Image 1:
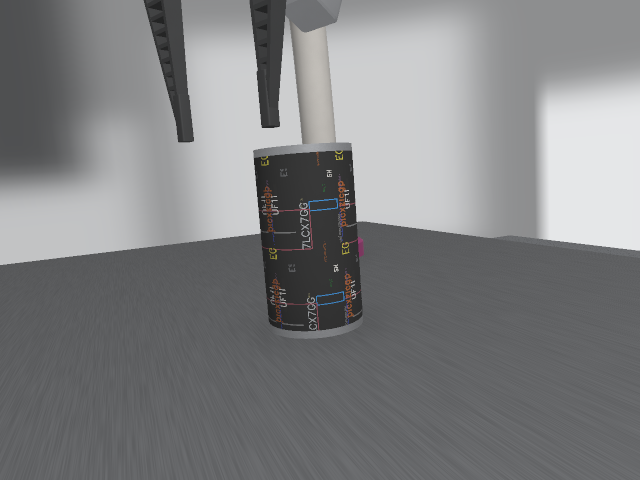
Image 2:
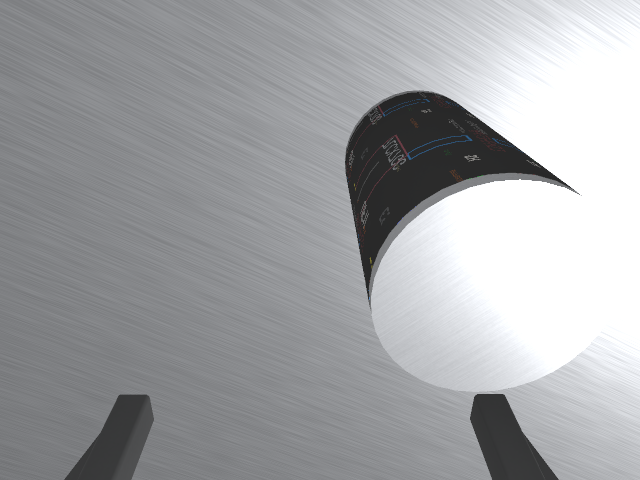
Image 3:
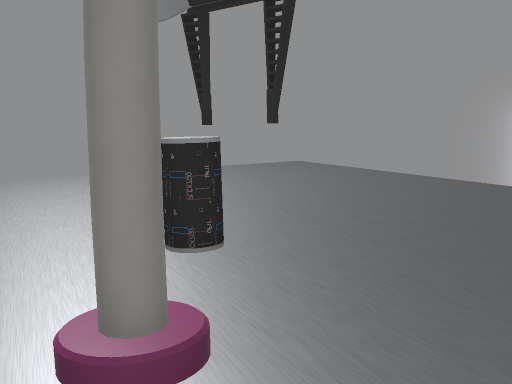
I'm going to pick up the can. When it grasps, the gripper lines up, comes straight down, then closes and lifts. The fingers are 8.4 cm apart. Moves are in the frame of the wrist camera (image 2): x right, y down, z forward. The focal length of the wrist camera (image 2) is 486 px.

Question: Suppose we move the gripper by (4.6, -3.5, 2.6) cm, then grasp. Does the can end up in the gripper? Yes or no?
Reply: Yes
